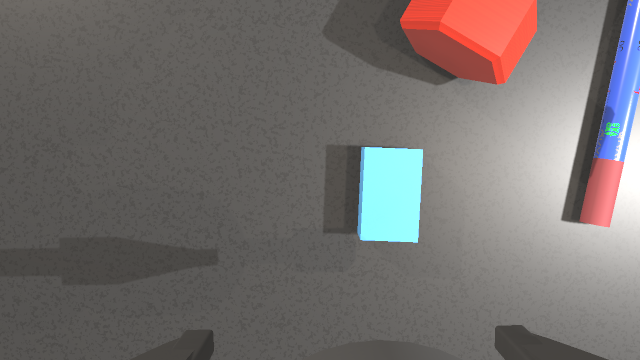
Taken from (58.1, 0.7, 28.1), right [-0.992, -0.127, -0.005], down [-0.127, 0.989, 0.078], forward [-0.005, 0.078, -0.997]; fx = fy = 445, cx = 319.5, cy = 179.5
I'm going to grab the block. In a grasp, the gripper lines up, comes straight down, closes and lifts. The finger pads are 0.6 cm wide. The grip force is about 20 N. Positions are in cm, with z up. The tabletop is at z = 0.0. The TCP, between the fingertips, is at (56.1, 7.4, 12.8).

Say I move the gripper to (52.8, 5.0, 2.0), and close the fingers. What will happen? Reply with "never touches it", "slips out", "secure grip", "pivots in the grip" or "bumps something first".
secure grip

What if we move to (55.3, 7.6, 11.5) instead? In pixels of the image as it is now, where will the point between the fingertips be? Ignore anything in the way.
(370, 331)

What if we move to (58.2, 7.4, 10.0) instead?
(298, 303)

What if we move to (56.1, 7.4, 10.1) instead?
(349, 310)

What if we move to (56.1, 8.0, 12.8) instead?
(351, 355)

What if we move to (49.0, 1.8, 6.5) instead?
(504, 191)

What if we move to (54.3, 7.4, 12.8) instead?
(404, 345)

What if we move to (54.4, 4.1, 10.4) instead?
(402, 241)
